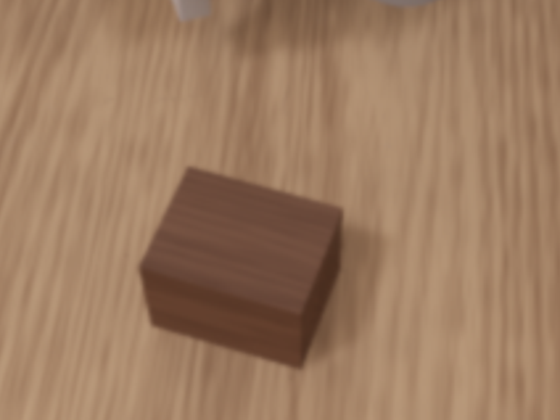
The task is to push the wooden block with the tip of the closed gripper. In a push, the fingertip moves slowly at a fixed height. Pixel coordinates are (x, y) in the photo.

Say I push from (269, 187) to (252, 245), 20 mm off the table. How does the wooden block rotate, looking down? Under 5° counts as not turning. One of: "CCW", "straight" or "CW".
straight
